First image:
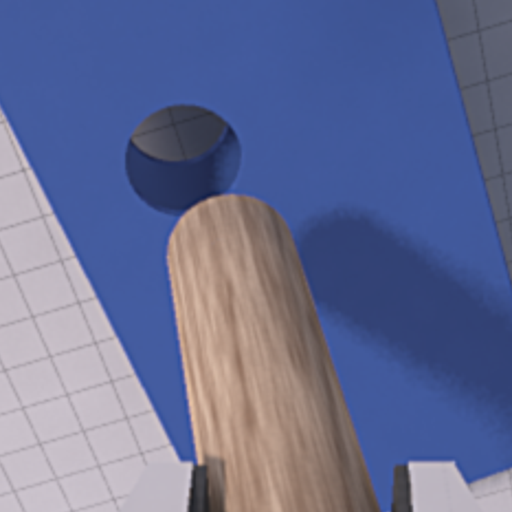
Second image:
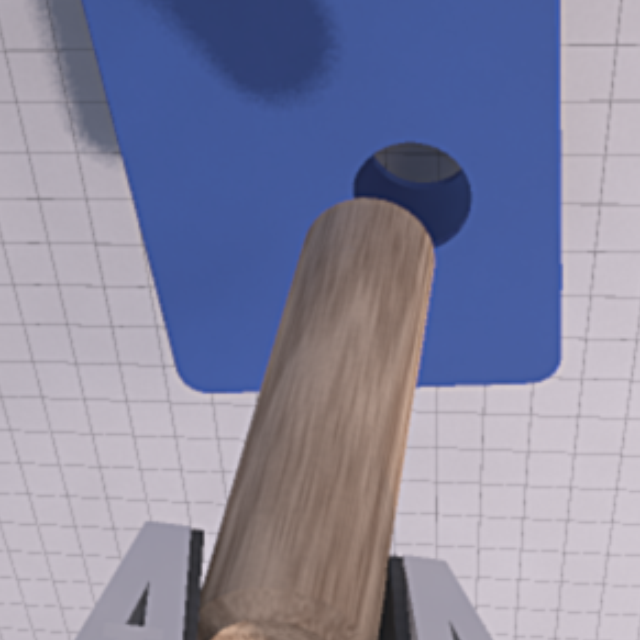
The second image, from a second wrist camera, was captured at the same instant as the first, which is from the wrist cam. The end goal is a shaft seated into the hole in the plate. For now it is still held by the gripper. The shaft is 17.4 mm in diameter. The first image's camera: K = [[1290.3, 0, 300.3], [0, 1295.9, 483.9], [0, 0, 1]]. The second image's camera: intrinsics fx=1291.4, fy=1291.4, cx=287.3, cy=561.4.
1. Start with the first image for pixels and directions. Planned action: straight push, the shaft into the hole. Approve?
Not yet. Move the shaft 4.0 mm to the left and 4.0 mm toward the viewer. Then guide it straight in.
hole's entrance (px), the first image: (184, 161)
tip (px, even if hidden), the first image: (229, 247)
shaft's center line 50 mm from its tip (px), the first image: (279, 458)
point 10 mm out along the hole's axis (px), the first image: (189, 189)
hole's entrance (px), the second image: (411, 198)
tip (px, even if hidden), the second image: (369, 251)
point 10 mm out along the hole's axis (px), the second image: (404, 234)
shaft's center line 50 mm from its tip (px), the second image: (314, 499)
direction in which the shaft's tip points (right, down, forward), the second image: [0.16, -0.69, 0.70]
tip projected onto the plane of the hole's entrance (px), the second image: (386, 170)
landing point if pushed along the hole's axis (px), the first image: (215, 181)
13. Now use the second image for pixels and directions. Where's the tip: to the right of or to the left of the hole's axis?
left
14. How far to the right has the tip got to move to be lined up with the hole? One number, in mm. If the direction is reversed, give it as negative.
4.3
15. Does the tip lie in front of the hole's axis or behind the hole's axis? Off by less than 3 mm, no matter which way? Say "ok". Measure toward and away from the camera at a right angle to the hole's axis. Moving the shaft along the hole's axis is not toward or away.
in front
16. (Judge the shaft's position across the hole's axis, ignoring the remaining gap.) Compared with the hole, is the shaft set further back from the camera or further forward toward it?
Further forward
